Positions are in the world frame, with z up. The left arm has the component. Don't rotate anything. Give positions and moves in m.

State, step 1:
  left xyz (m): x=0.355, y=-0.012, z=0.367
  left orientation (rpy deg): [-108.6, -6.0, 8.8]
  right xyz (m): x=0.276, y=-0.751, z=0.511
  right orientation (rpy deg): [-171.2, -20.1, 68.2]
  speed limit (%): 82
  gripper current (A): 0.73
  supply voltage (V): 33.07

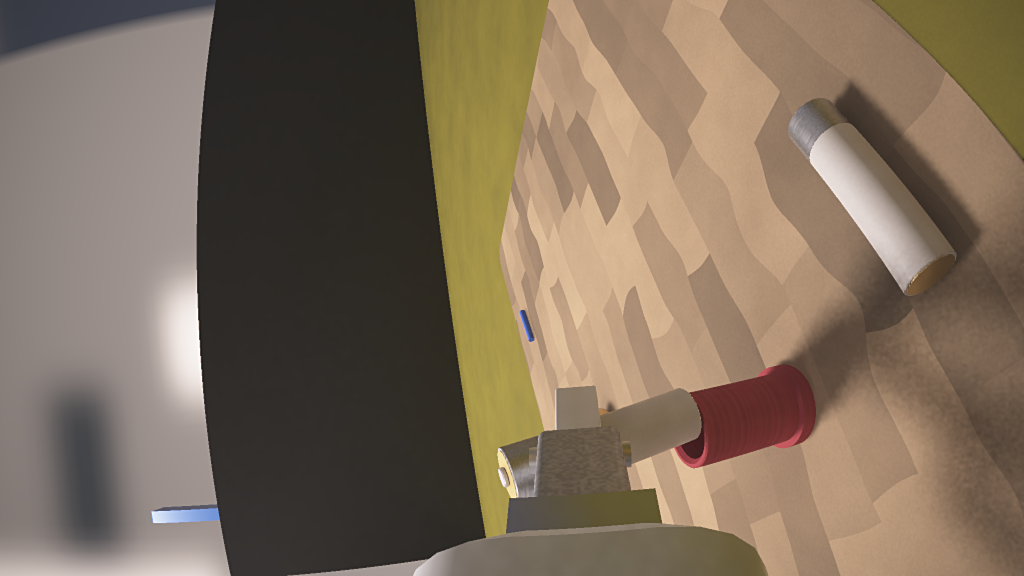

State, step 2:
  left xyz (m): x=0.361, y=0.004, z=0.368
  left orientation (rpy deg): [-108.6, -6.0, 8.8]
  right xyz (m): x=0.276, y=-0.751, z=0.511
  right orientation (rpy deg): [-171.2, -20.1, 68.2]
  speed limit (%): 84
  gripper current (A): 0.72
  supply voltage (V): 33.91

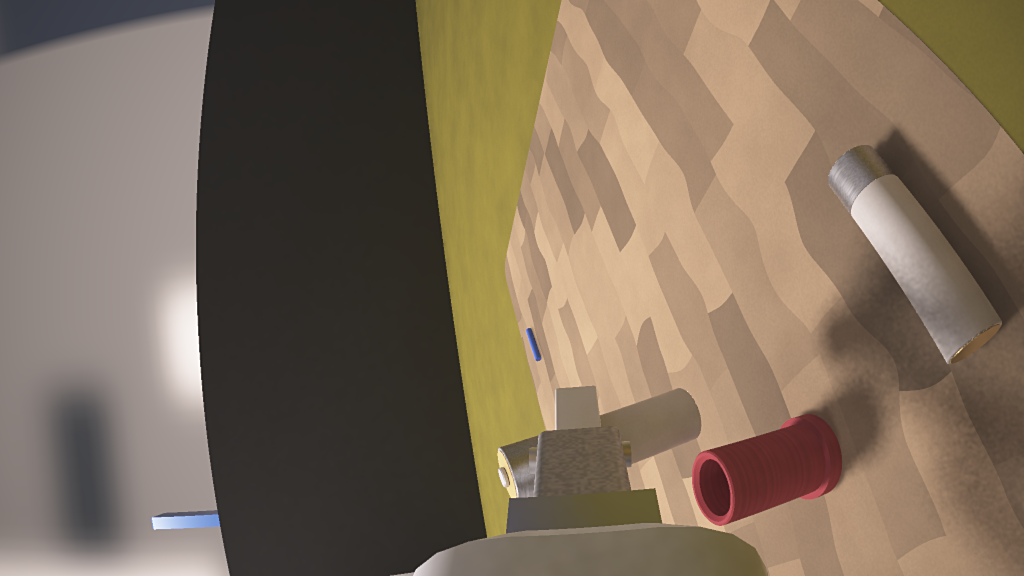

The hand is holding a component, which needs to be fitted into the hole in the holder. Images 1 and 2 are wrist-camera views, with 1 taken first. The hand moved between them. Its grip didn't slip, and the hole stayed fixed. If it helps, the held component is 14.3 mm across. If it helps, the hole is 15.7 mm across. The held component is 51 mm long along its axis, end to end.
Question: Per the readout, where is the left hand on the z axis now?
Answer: 0.368
